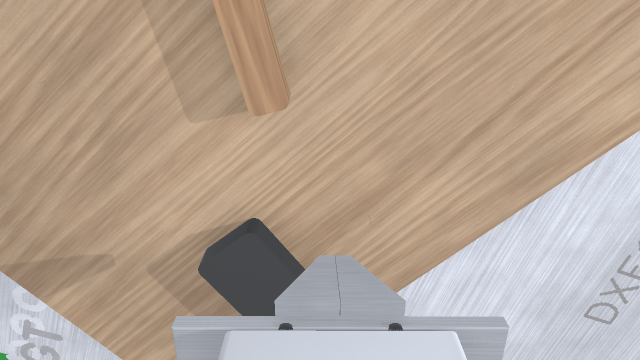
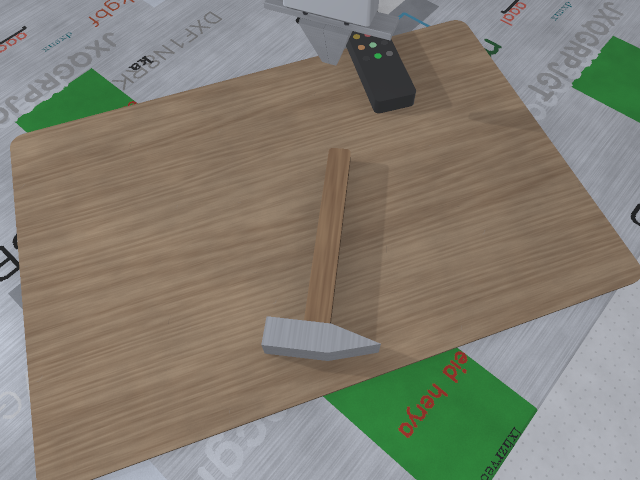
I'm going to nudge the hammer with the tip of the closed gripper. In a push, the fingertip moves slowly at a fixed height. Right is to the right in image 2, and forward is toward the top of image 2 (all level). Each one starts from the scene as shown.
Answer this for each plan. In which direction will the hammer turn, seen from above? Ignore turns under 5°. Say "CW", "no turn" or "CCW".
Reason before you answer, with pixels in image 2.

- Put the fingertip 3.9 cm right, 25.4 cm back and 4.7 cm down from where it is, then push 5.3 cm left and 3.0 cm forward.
Center of mass: (313, 326)
Path: (389, 369) to (315, 328)
Looking along the push, its line passes 0.1 cm left of the center of mass.
The fingertip meets that side 51° from head-on, so it slides along it, and the force ends up right of the center of mass.
That turns it counterclockwise.
Answer: CCW

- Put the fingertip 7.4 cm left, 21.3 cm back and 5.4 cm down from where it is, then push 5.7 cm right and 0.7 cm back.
Center of mass: (313, 326)
Path: (236, 319) to (310, 327)
Looking along the push, its line passes 0.1 cm left of the center of mass.
That leaves almost no lever to turn it.
Answer: no turn
